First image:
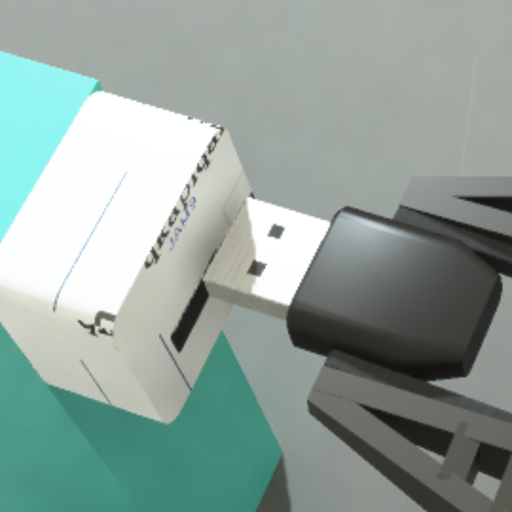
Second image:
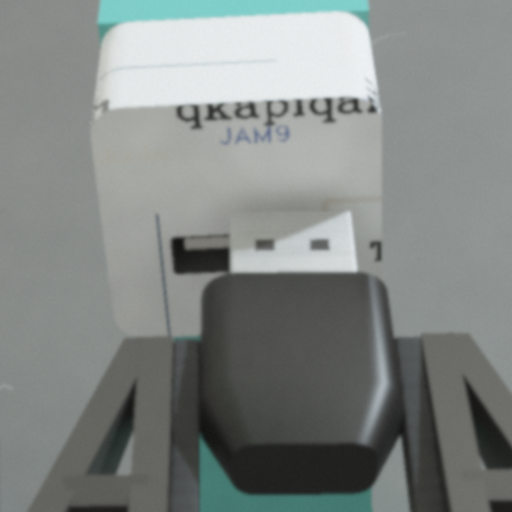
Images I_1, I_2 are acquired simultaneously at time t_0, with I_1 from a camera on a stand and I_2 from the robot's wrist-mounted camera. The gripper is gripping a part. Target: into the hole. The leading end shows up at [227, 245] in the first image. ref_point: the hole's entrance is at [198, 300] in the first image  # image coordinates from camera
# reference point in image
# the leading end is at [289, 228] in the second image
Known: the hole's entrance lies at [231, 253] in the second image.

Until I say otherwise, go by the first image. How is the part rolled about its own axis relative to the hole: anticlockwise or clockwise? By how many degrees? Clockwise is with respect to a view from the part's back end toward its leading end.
clockwise, 3°
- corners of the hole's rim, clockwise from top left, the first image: [216, 247], [225, 265], [179, 354], [169, 337]
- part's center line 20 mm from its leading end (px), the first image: [379, 293]
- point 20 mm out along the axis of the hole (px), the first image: [348, 349]
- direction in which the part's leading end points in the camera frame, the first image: [-0.94, -0.25, 0.22]
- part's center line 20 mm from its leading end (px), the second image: [297, 362]
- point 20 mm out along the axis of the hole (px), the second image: [232, 386]
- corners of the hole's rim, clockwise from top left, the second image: [169, 237], [291, 231], [293, 269], [173, 275]
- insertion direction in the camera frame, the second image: [-0.01, -0.56, 0.83]
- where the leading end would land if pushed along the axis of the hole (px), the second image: [289, 216]
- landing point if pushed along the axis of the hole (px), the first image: [212, 241]
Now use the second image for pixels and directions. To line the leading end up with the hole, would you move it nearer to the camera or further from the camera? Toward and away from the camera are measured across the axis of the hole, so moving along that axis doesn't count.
further
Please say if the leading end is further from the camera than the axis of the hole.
no
